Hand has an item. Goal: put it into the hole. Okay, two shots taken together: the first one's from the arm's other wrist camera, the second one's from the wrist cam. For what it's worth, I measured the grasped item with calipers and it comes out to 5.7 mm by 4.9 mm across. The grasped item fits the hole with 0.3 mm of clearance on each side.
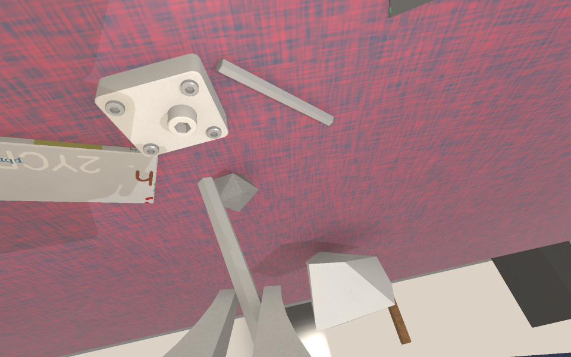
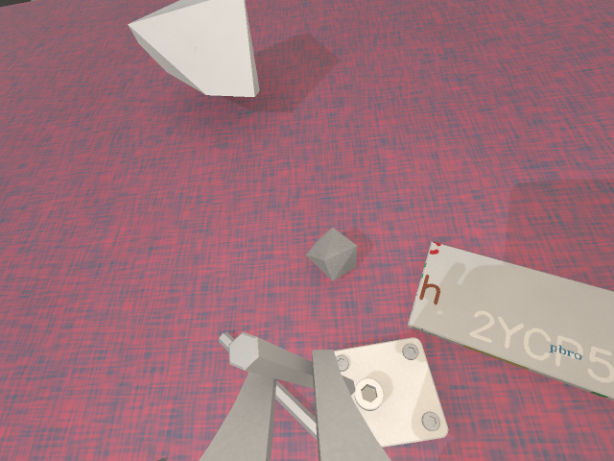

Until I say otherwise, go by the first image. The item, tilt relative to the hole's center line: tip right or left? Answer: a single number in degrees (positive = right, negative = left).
-12.3

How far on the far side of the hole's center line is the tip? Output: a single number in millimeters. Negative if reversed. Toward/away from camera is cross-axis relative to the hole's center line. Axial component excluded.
-2.7

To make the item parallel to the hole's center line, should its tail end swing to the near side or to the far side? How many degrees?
Far side, 4.4°
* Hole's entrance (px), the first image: (182, 127)
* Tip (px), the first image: (205, 181)
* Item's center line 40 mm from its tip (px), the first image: (248, 296)
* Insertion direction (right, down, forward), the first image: [-0.20, -0.81, 0.55]
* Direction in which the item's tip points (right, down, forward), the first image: [-0.42, -0.74, 0.53]
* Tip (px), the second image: (346, 387)
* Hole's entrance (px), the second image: (369, 393)
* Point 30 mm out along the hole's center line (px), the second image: (372, 382)
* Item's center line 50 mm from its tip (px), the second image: (275, 361)
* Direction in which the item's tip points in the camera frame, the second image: [0.36, 0.46, 0.81]
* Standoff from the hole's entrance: 27.2 mm
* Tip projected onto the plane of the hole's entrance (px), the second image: (348, 396)
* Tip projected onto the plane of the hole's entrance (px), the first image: (201, 122)
